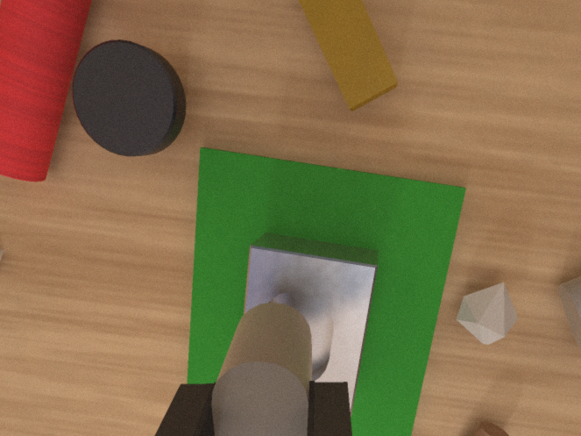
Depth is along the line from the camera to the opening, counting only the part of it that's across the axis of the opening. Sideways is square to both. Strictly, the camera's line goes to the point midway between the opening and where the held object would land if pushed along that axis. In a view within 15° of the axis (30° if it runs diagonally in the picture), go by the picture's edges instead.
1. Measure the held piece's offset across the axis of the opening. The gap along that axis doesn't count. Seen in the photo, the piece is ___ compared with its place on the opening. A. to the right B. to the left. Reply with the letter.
B

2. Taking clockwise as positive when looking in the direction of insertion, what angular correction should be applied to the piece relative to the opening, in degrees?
8.4°

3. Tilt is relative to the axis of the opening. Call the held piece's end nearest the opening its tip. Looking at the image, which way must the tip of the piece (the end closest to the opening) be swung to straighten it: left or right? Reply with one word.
right

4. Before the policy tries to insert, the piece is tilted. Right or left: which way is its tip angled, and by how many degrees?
Left, 6.9 degrees

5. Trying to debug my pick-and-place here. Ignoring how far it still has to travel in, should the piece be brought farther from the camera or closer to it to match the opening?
Farther

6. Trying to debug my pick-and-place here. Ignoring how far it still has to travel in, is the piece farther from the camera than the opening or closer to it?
Closer

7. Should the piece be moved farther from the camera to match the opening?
Yes
